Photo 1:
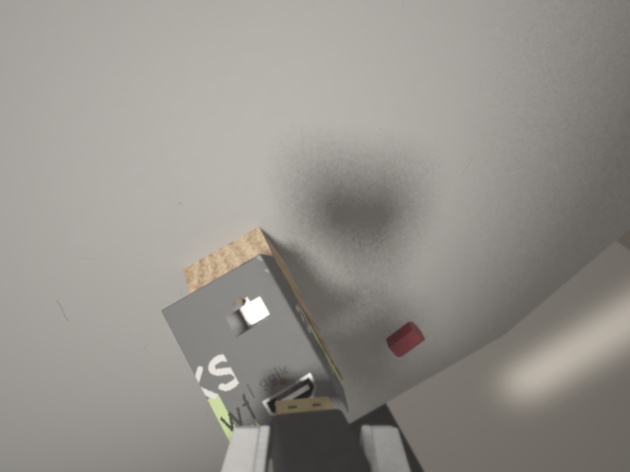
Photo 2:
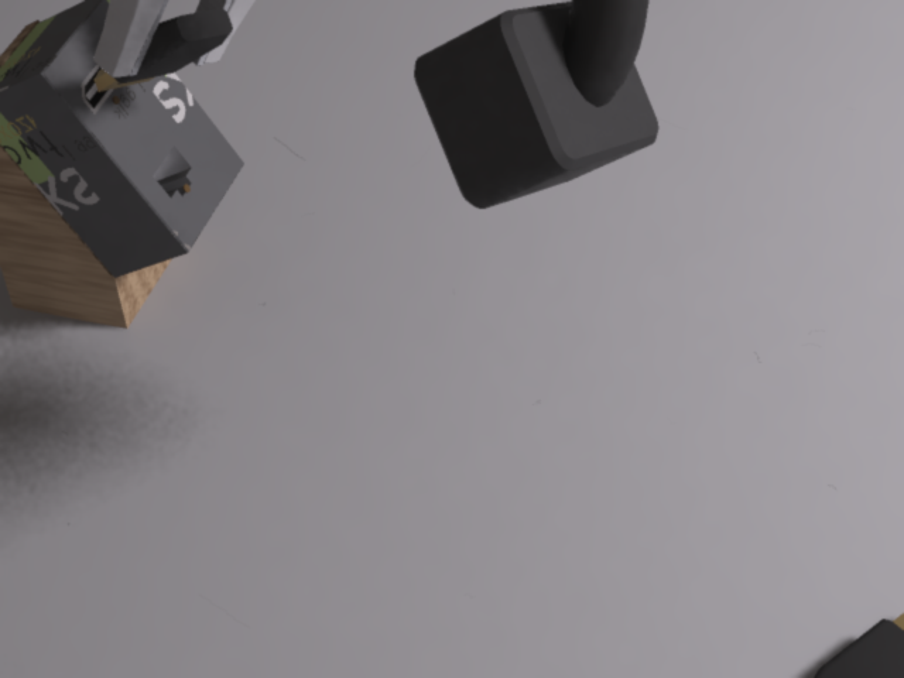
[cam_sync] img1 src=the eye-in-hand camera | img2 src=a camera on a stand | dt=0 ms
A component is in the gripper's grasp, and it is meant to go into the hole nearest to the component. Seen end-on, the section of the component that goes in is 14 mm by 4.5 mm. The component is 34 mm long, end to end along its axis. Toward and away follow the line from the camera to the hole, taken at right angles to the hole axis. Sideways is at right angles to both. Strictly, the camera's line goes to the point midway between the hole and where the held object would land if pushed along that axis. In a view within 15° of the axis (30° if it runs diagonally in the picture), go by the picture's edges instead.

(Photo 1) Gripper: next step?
Tilt the component's back end 11° left, pivoting on its tip. Roll it 30° counterclockwise, as seen from its back end. Move the component 3 mm left and 2 mm to the far side. Then slide it straight in.
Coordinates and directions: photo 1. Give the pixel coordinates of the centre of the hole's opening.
[291, 397]
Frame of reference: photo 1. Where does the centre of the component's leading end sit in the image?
[302, 406]
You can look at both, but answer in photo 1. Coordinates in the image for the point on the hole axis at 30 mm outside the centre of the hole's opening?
[280, 460]
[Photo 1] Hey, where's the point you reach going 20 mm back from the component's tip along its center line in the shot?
[316, 455]
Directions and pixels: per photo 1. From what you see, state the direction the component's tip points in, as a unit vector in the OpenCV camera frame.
[-0.19, 0.04, 0.98]
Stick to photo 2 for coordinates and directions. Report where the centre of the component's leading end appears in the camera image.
[119, 77]
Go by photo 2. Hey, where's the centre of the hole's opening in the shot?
[101, 82]
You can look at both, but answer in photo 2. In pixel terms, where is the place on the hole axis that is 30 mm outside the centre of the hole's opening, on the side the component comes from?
[195, 40]
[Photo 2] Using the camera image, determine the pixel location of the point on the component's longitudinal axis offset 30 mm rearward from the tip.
[195, 30]
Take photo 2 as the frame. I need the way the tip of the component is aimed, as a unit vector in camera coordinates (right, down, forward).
[-0.67, 0.22, 0.71]
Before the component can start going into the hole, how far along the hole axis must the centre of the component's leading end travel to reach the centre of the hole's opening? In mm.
9 mm
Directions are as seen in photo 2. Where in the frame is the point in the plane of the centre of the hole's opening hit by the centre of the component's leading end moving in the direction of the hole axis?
[92, 89]
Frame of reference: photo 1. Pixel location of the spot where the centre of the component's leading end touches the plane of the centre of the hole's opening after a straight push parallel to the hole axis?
[303, 393]
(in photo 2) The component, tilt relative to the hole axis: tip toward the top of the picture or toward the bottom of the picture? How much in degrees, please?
Down, 5°
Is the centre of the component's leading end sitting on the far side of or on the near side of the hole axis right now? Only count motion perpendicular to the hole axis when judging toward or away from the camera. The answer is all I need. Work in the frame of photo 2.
Near side
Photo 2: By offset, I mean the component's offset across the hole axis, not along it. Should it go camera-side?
No.
